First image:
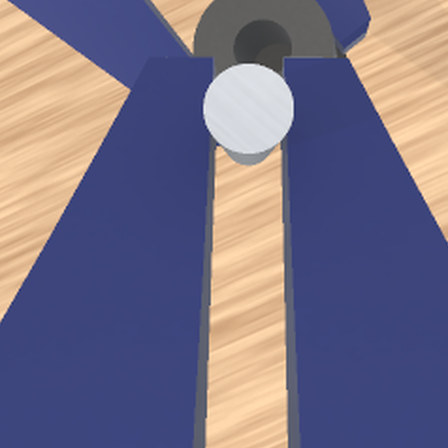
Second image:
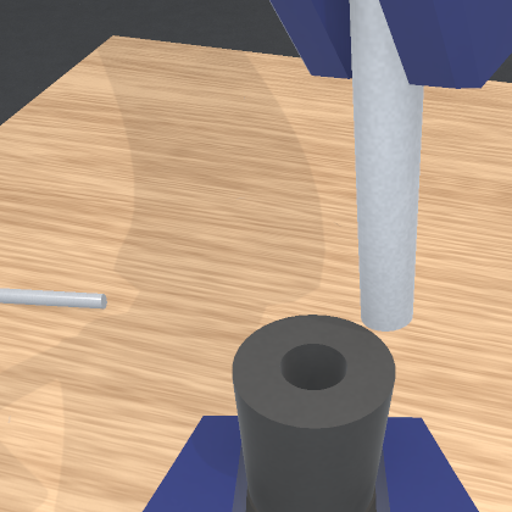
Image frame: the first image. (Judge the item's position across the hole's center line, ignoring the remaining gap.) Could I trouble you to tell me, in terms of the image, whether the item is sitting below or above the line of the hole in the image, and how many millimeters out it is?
Below, 11.8 mm
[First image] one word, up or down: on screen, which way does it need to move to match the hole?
up
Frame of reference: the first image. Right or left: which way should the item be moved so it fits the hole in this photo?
right
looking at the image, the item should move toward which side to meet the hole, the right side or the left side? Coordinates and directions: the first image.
the right side
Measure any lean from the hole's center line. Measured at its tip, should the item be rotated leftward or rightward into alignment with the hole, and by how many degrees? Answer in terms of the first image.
Rightward, 7°
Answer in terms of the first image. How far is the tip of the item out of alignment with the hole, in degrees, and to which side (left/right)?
7 degrees, left
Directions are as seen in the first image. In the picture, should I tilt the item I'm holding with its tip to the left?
No
